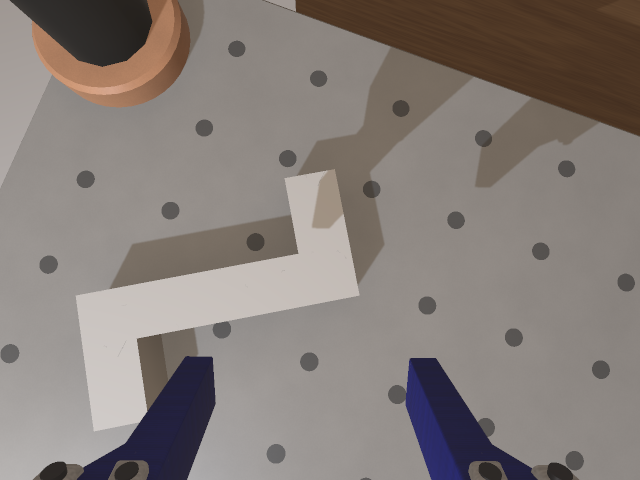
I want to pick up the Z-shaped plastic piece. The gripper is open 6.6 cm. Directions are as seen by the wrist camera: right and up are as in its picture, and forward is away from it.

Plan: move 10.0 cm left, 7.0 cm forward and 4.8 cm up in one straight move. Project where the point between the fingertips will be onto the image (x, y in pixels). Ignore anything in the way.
[126, 241]

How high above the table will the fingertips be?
3.5 cm

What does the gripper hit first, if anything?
Nothing
